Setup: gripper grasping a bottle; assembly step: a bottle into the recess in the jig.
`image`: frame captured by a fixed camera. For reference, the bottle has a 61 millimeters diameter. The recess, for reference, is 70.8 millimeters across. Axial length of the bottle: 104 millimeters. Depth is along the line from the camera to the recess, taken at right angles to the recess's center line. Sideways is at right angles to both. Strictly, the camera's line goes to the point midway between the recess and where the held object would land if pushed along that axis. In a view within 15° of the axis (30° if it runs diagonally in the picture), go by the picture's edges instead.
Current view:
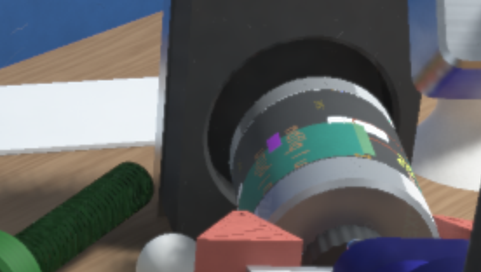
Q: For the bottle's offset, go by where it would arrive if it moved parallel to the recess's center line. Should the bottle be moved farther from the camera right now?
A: No
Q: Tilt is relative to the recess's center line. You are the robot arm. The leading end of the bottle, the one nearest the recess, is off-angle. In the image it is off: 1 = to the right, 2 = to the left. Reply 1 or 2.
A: 1
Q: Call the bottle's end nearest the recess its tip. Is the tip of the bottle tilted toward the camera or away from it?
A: away
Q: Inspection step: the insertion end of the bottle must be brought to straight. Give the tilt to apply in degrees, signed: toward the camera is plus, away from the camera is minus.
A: 3.8°
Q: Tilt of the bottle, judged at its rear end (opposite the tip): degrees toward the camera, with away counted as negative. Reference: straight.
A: 3.8°
